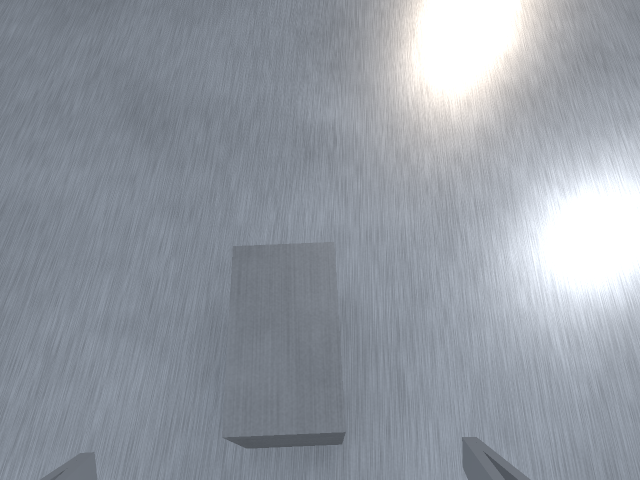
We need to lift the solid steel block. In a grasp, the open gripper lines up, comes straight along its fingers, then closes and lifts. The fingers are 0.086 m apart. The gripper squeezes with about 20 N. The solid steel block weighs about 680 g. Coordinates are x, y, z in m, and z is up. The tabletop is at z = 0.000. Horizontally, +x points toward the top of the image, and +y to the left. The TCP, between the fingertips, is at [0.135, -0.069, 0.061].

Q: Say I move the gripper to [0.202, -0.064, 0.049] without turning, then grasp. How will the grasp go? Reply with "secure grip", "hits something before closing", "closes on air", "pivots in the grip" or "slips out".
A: closes on air
